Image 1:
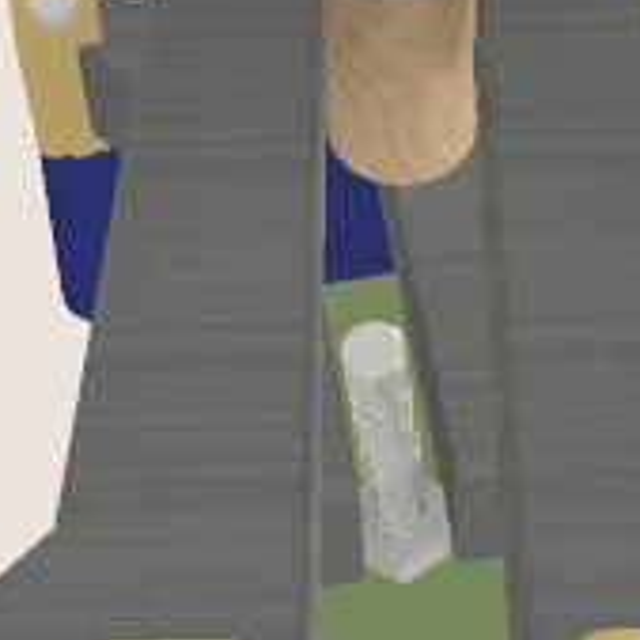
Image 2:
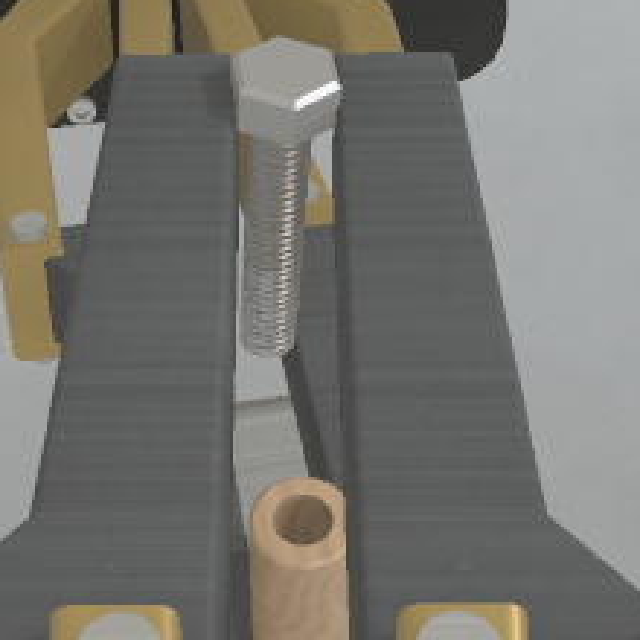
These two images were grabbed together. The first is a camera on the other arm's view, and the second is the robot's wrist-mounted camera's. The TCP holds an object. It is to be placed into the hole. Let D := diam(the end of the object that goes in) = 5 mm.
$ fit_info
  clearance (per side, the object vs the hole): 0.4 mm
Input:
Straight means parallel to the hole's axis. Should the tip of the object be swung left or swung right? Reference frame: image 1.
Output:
It should be swung right.
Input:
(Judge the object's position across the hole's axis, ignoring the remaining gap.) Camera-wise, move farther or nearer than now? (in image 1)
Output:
Farther
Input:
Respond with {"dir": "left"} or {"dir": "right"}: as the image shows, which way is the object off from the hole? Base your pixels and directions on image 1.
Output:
{"dir": "left"}
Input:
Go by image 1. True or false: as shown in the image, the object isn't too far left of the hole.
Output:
False
